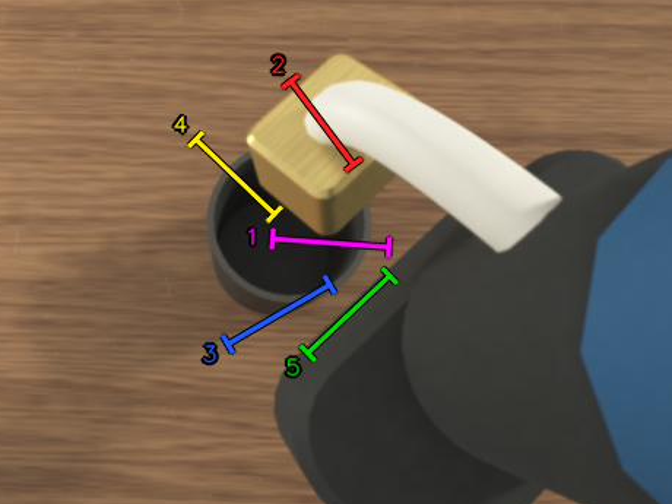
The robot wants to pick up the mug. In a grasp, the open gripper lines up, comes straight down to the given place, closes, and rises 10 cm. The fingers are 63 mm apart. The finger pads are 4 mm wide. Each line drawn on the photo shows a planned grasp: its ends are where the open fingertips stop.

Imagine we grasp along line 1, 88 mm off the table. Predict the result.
It's held firmly, and lifts cleanly.
